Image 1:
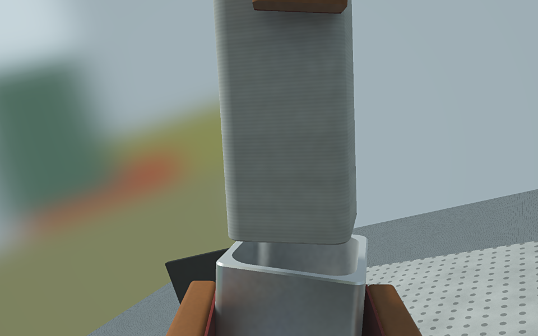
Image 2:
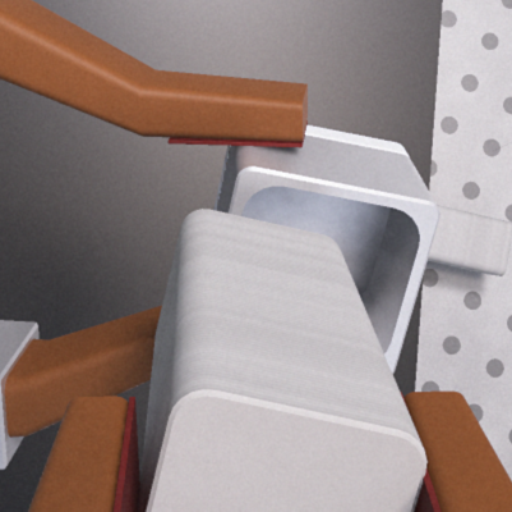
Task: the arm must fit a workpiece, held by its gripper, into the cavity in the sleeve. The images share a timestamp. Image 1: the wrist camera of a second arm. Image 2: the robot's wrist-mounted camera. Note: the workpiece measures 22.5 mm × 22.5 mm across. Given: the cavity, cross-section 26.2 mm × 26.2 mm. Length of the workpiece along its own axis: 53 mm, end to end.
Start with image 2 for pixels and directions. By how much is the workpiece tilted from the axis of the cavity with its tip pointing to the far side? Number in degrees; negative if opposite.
+5.2
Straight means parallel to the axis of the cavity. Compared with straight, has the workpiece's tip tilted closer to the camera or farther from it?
Farther from the camera.
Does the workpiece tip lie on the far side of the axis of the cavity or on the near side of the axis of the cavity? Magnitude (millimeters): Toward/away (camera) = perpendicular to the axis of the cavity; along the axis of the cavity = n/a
3.0 mm to the near side
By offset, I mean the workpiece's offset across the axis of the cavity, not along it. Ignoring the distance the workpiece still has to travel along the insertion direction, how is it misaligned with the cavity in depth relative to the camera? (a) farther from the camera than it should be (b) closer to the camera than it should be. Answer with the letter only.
b
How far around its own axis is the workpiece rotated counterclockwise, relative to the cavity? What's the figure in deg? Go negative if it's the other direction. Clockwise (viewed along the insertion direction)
-1.5
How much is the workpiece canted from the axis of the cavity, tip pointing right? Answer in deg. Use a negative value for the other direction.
-1.5
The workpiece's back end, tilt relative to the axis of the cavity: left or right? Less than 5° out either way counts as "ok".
ok
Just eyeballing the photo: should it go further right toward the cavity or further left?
It should go further right.
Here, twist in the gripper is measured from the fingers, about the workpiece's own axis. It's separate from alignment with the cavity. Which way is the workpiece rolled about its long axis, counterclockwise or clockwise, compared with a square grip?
clockwise
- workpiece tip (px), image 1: [296, 225]
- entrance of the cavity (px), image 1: [299, 247]
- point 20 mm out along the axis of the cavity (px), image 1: [304, 160]
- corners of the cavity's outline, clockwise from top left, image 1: [258, 225], [360, 237], [355, 279], [225, 261]
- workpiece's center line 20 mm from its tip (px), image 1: [292, 125]
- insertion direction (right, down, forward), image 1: [-0.04, 0.99, 0.15]
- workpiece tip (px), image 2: [247, 297]
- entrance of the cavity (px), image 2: [318, 278]
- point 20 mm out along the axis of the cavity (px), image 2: [334, 349]
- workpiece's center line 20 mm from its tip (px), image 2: [255, 361]
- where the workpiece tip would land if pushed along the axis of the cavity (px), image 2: [245, 270]
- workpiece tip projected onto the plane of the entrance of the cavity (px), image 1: [294, 265]
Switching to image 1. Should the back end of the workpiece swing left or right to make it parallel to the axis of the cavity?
right
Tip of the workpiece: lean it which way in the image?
Left
